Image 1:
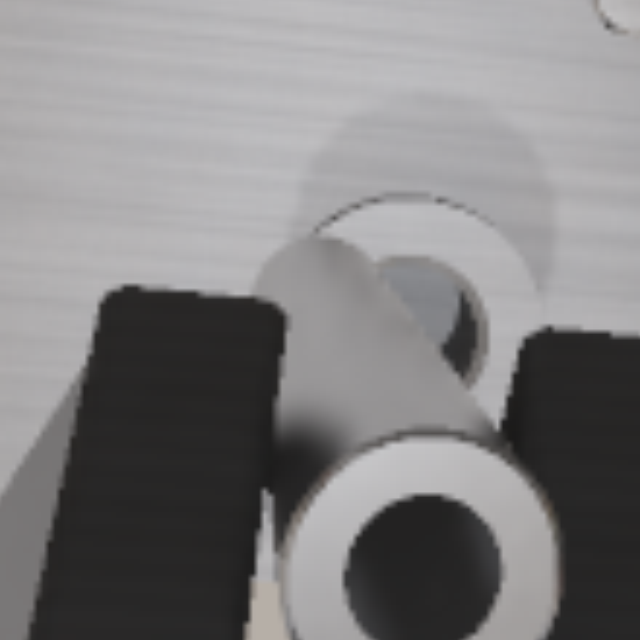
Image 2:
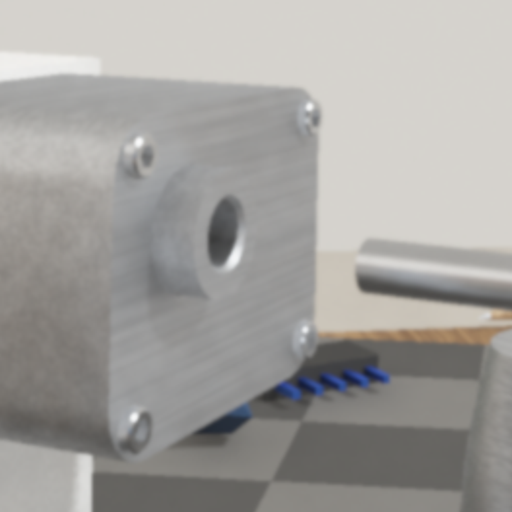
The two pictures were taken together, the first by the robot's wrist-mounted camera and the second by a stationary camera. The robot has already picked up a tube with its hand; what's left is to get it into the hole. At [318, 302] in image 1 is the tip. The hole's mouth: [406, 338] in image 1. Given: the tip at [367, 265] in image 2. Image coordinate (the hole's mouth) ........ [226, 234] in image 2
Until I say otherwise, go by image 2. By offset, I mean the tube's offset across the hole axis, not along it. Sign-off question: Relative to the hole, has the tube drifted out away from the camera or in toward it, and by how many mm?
Out away from the camera, 6.9 mm

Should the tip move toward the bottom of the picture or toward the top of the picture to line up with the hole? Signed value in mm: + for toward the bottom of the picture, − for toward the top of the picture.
-2.3

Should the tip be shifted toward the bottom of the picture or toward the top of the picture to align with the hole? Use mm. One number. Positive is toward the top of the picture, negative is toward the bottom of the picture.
2.3

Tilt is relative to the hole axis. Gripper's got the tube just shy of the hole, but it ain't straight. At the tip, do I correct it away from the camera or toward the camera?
Toward

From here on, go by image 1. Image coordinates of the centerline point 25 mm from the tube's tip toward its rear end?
[339, 356]

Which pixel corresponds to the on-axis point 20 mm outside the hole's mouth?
[415, 375]

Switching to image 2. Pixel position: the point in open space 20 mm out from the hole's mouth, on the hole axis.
[350, 247]

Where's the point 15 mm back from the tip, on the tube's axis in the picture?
[461, 276]

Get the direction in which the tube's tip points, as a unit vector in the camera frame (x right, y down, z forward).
[-0.90, -0.01, 0.43]

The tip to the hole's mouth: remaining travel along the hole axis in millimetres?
20.0 mm

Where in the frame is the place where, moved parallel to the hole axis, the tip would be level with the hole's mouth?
[246, 252]

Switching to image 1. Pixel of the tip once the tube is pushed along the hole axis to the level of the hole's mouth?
[321, 275]

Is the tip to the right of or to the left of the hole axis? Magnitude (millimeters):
left, 5.9 mm

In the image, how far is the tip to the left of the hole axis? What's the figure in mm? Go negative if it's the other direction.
5.9

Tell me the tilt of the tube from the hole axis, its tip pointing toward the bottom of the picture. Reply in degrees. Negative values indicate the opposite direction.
-1
